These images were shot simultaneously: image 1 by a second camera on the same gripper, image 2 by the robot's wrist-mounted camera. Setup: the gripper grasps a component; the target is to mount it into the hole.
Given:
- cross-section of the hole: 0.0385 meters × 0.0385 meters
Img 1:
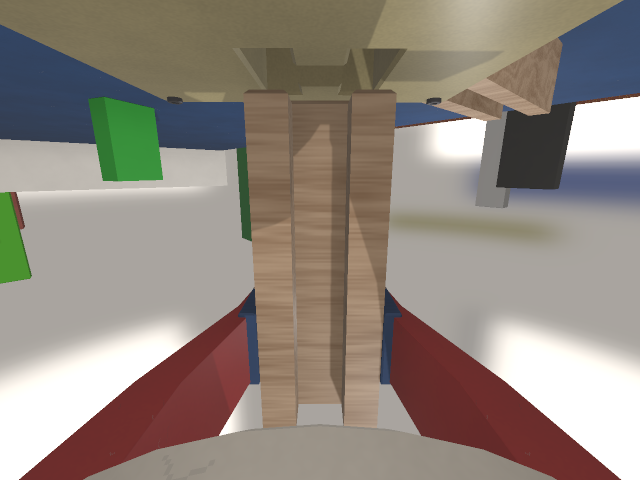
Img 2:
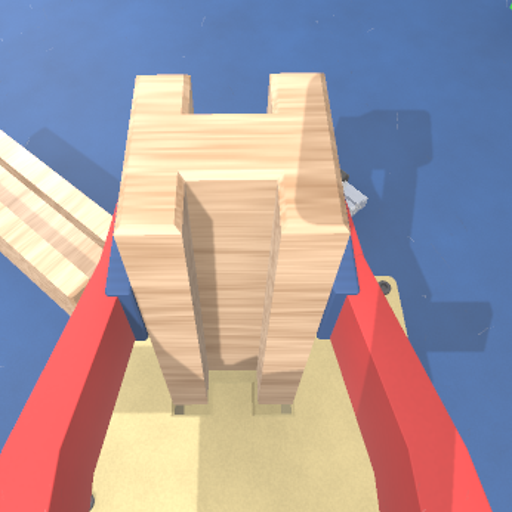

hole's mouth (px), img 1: (319, 77)
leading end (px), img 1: (319, 106)
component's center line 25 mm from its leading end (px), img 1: (319, 188)
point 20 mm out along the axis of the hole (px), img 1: (319, 146)
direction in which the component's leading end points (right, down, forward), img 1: [0.00, -0.97, -0.23]
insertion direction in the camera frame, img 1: [0.00, -0.97, -0.24]
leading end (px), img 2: (232, 348)
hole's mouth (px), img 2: (232, 356)
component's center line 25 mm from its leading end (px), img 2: (232, 318)
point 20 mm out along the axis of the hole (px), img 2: (232, 334)
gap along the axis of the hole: 8.0 mm
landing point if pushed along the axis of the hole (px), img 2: (232, 356)
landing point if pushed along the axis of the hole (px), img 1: (320, 77)
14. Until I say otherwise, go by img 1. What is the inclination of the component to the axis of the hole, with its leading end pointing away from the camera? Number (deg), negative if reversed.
0
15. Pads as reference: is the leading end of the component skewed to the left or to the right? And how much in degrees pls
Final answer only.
0°
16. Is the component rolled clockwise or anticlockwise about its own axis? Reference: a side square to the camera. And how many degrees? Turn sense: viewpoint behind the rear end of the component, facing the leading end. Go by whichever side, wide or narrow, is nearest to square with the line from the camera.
0°
